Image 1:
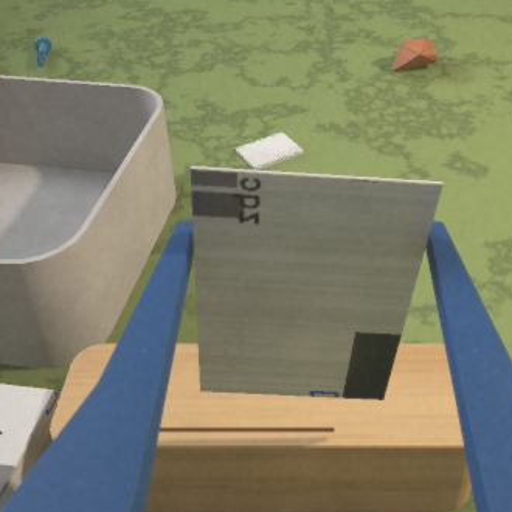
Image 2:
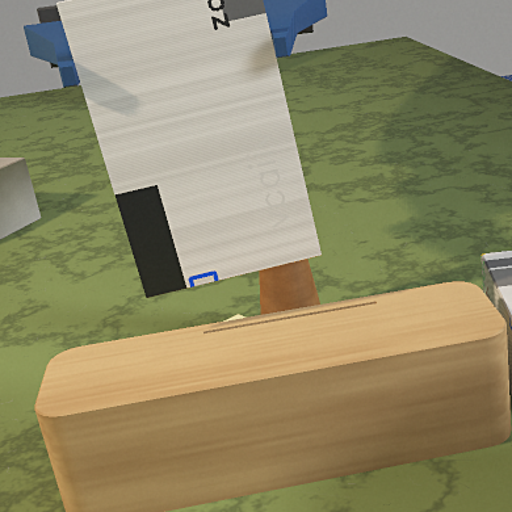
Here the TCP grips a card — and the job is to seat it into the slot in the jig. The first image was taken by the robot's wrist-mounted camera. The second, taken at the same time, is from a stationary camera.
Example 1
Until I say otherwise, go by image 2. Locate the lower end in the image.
x=234, y=276
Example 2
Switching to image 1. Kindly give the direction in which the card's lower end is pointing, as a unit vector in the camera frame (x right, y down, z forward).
[-0.08, 0.74, 0.67]
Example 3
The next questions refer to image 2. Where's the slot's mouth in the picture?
x=290, y=317
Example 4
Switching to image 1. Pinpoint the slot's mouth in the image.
x=245, y=429
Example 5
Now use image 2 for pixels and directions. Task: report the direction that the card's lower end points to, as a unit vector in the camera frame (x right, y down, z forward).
[0.20, 0.92, 0.33]
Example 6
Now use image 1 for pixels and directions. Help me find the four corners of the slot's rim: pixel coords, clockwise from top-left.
x=159, y=427, x=331, y=427, x=332, y=432, x=158, y=432
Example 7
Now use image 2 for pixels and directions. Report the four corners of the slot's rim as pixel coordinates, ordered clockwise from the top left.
x=205, y=331, x=374, y=301, x=375, y=303, x=205, y=333
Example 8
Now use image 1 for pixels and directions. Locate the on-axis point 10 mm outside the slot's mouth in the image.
x=243, y=409
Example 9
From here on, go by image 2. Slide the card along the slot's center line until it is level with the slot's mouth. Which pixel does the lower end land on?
x=243, y=325
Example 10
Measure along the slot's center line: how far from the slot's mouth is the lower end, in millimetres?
16.9 mm
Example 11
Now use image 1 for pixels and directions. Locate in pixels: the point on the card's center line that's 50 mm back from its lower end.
x=305, y=284
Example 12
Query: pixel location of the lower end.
x=292, y=394
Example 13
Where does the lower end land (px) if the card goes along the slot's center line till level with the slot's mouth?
x=293, y=429
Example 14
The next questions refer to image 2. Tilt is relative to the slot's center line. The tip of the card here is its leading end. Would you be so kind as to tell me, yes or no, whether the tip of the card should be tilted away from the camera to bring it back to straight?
Yes
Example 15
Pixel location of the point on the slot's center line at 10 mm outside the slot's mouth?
x=286, y=288
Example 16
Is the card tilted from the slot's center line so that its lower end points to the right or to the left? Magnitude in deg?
right, 5°
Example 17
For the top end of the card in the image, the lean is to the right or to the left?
left
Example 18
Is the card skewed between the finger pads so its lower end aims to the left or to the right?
right
